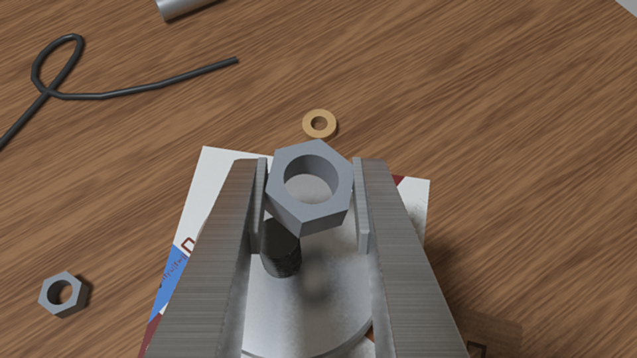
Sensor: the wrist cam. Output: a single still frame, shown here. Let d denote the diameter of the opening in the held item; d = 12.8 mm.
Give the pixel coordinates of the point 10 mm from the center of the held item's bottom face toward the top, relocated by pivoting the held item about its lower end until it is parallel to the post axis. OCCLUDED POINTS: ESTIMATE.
[305, 178]
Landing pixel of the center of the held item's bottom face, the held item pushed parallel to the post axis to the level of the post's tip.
[308, 217]
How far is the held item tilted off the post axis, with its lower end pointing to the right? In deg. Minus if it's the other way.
-7
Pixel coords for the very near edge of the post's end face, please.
[279, 256]
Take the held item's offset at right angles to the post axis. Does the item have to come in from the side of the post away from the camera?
Yes
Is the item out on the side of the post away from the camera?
Yes
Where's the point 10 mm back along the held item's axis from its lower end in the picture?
[311, 179]
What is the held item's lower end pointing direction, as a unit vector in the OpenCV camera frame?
[-0.11, 0.44, 0.89]
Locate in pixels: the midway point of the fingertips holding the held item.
[309, 167]
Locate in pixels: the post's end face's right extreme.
[298, 233]
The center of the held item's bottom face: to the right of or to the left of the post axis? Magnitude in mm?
Right, 9 mm
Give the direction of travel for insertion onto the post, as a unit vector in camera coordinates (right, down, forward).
[0.02, 0.44, 0.90]
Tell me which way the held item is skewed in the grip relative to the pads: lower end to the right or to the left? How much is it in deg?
Left, 6°
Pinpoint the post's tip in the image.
[277, 236]
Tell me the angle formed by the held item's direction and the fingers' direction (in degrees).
63°
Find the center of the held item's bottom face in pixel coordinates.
[306, 197]
